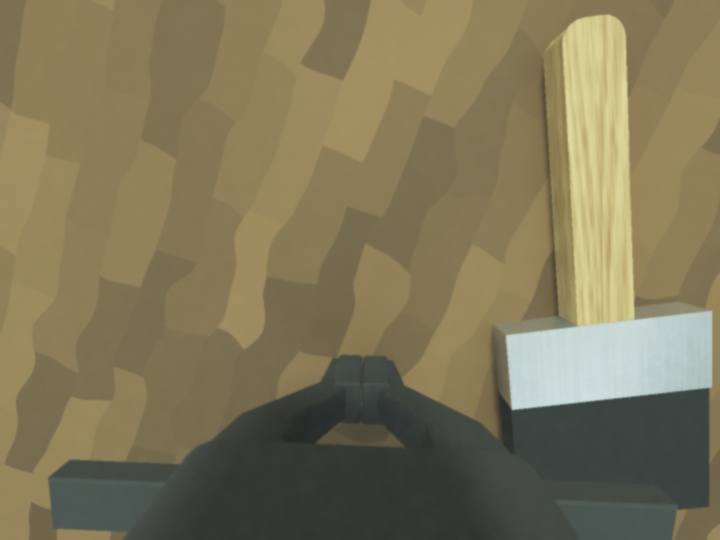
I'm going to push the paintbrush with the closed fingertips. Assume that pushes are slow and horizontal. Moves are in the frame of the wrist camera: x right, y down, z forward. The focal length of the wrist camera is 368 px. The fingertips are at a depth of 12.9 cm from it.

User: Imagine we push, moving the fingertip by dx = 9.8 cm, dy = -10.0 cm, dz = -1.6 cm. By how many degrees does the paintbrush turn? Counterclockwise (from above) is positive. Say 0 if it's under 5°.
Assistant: -24

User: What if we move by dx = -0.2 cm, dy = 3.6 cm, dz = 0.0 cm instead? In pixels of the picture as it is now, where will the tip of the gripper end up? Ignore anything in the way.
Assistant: (357, 474)

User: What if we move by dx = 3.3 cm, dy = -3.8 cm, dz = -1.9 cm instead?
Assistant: (473, 262)

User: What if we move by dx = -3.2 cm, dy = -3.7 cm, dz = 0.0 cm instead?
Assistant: (269, 265)
